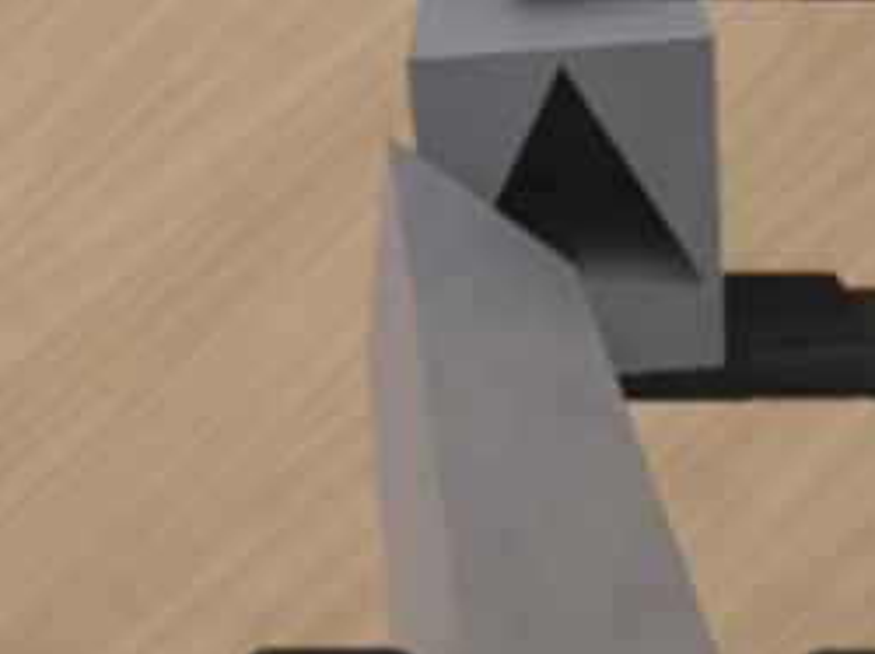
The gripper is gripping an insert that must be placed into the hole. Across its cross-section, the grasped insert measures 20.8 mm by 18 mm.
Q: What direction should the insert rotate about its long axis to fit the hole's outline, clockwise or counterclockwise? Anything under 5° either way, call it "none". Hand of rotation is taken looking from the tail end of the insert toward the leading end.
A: Clockwise
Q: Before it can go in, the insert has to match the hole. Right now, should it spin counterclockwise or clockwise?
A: clockwise
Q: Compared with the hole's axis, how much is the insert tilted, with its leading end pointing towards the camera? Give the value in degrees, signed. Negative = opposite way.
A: 1
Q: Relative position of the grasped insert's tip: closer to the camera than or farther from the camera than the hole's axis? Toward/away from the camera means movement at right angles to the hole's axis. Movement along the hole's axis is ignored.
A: Farther
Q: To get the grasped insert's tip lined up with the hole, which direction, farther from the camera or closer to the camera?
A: Closer
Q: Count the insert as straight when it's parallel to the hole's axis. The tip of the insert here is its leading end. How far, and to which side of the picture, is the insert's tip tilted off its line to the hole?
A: 6° to the left
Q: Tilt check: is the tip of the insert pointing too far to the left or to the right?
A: left
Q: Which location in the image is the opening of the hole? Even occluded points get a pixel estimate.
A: (572, 220)
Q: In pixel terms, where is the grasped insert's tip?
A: (442, 250)
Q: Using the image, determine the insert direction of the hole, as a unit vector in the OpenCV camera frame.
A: [-0.03, -0.51, 0.86]
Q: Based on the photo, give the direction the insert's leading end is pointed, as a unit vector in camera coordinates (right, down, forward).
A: [-0.14, -0.52, 0.84]
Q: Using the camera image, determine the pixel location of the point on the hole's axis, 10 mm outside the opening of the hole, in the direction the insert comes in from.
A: (575, 257)
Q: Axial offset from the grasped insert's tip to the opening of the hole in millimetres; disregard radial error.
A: 1 mm
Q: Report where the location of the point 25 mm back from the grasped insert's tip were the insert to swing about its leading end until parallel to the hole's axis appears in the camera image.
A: (429, 357)
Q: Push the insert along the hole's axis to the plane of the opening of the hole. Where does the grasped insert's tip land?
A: (442, 245)
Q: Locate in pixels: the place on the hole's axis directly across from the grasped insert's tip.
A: (572, 224)
